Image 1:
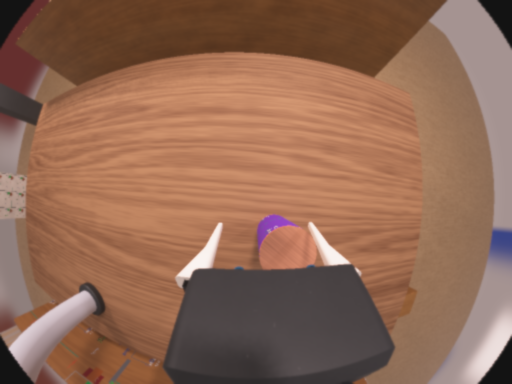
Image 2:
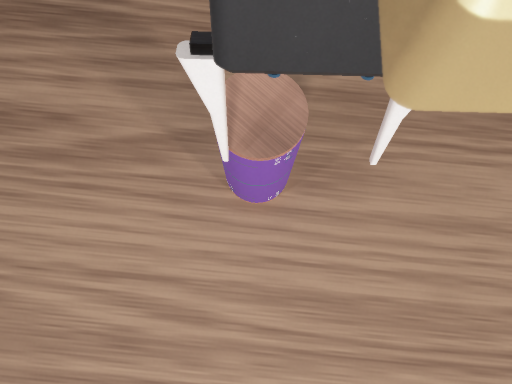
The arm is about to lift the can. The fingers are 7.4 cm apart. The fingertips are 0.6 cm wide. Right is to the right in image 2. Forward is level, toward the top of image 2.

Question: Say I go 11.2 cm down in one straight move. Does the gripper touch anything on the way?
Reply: Yes
